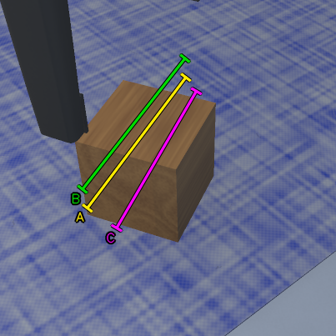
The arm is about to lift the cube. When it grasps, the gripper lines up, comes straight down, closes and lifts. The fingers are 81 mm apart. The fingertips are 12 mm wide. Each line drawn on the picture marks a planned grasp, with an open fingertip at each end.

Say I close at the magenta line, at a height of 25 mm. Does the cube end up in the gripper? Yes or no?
Yes
